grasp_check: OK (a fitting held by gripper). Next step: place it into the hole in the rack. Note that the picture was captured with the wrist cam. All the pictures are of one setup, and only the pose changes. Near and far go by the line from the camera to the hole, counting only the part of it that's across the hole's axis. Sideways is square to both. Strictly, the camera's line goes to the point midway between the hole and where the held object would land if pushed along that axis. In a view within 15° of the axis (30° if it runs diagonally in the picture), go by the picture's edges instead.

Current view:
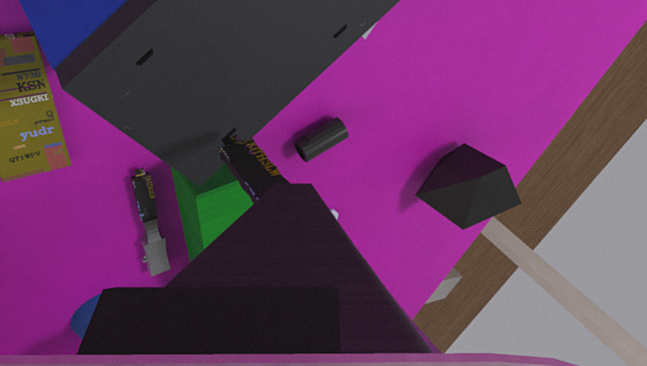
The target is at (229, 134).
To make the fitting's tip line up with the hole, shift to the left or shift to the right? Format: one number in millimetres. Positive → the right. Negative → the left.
0.7
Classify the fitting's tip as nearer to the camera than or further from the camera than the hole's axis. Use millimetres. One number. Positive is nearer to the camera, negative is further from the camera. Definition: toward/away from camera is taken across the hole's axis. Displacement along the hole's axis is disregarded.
2.5
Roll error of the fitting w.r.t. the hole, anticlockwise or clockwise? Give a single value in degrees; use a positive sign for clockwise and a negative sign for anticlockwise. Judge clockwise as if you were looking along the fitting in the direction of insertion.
33
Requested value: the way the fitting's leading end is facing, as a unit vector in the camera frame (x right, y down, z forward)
[-0.53, -0.59, 0.61]
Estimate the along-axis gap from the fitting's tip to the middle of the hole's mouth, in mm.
4.2 mm

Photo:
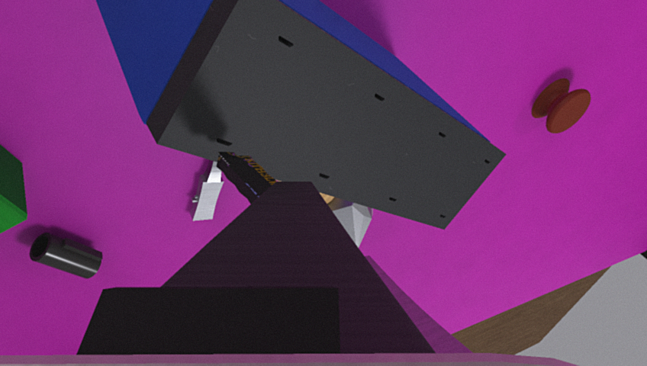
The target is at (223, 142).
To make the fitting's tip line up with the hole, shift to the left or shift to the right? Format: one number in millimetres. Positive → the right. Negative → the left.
1.3
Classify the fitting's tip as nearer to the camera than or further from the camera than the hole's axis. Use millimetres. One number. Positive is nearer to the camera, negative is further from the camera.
-0.4
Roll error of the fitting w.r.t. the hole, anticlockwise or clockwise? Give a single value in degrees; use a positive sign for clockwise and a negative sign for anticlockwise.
-16
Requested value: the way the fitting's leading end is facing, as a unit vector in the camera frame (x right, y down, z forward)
[-0.57, -0.49, 0.66]
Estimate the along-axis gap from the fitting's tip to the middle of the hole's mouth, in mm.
3.6 mm

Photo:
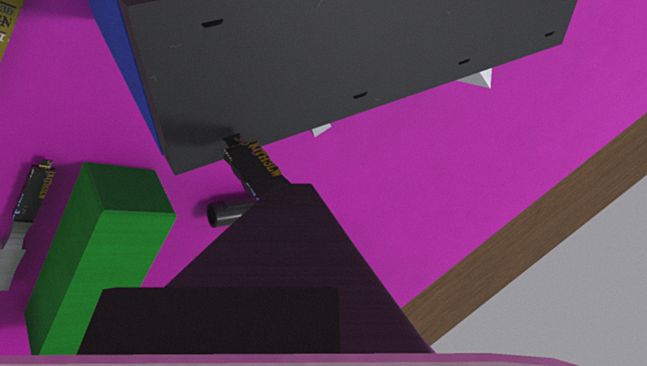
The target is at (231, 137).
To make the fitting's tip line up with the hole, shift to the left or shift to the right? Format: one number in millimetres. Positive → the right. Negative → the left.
0.0
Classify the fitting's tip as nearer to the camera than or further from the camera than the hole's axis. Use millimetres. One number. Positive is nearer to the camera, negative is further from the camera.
0.0
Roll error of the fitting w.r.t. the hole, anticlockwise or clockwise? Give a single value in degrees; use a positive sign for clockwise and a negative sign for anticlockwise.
0
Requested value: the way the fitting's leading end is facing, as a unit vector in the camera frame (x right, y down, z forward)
[-0.50, -0.58, 0.64]
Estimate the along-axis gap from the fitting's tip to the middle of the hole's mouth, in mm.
1.1 mm

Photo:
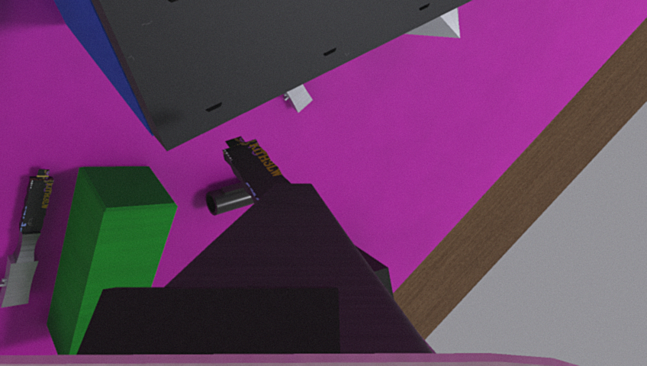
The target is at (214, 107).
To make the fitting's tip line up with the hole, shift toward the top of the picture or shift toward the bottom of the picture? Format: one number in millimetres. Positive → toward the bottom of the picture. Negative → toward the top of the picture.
-2.9
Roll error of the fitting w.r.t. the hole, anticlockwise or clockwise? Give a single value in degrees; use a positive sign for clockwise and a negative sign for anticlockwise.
6
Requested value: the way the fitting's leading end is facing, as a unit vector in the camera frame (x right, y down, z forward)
[-0.50, -0.58, 0.64]
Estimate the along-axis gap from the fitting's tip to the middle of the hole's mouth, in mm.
14.0 mm

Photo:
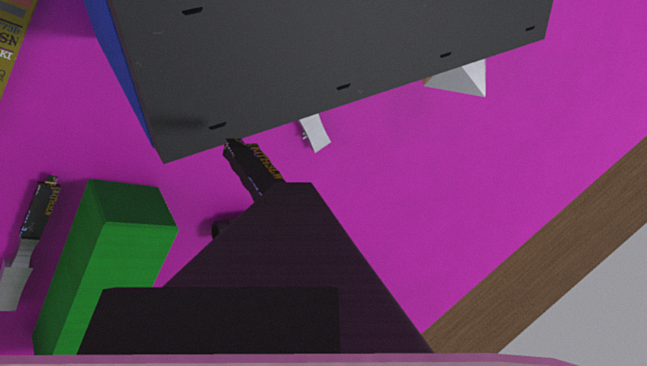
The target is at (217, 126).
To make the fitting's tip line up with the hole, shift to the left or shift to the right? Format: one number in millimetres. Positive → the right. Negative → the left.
-0.9
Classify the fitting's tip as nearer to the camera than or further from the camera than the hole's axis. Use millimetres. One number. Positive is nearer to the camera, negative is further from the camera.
-0.6
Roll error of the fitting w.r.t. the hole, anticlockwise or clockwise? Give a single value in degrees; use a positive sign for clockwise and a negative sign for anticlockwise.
20
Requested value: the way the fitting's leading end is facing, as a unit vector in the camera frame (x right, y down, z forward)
[-0.50, -0.58, 0.64]
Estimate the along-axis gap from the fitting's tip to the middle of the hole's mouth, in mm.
9.0 mm

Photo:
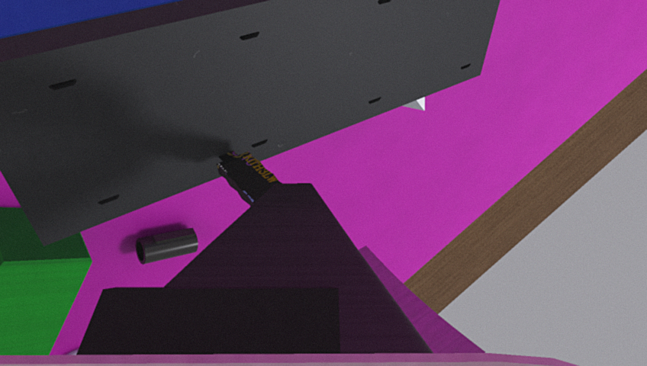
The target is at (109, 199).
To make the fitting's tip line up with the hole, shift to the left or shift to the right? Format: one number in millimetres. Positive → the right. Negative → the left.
-30.7
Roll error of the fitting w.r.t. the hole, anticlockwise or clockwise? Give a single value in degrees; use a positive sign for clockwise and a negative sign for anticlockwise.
-1
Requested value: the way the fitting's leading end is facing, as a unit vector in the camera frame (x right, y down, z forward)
[-0.57, -0.47, 0.68]
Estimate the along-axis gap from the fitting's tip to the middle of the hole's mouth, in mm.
0.2 mm
